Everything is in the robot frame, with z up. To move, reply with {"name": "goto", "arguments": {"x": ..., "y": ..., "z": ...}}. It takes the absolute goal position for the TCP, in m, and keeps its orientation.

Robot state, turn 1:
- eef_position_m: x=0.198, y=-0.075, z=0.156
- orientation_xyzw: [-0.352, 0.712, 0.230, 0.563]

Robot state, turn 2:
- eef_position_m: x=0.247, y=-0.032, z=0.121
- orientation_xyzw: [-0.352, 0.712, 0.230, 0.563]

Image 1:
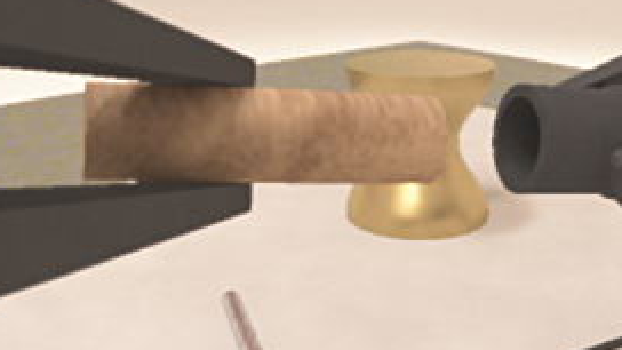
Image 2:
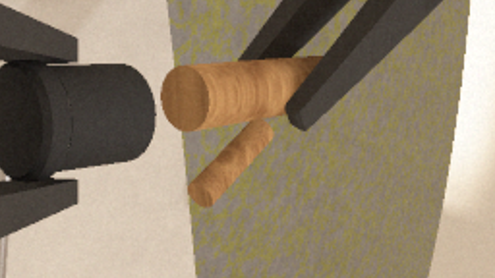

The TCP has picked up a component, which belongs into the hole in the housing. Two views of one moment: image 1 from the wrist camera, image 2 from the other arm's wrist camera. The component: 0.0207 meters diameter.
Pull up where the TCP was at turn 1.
x=0.198, y=-0.075, z=0.156

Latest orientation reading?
[-0.352, 0.712, 0.230, 0.563]
